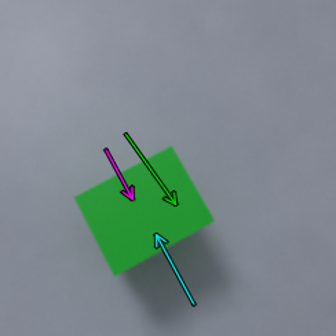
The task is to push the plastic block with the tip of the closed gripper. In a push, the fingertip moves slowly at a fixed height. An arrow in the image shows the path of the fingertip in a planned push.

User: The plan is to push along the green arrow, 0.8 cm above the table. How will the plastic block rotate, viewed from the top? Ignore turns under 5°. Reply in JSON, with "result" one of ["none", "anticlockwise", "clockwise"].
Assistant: {"result": "clockwise"}

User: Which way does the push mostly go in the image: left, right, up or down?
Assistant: down
